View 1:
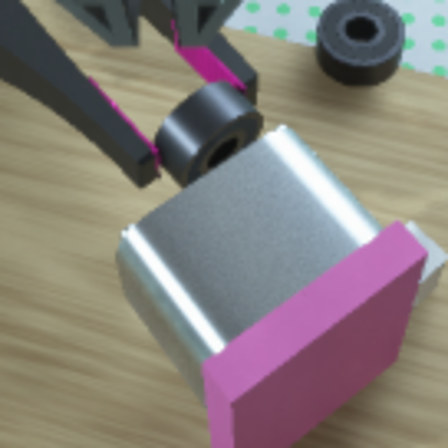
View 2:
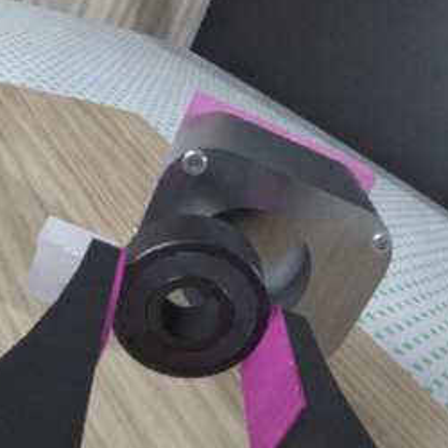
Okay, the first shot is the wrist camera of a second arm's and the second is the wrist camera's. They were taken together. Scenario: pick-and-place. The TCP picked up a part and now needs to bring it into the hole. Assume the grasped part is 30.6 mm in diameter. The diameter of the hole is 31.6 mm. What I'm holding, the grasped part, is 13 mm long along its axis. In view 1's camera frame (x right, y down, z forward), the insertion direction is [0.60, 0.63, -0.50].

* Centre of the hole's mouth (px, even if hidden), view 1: (218, 215)
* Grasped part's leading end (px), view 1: (222, 152)
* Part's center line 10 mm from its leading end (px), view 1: (200, 128)
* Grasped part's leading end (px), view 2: (189, 282)
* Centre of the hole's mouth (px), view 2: (244, 270)
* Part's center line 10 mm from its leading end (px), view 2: (189, 306)
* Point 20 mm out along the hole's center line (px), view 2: (244, 315)
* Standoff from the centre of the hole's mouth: 15 mm
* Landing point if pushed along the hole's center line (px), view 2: (194, 251)
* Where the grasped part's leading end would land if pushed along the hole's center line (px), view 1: (255, 190)
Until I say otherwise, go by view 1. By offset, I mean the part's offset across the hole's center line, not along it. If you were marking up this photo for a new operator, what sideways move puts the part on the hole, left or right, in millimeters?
Left, 12 mm
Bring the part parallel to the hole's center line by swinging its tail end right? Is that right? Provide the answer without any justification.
Yes
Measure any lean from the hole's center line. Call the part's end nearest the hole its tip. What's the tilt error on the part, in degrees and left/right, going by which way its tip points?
3° right
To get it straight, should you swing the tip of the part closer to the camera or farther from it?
closer
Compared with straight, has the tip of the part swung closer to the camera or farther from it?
farther
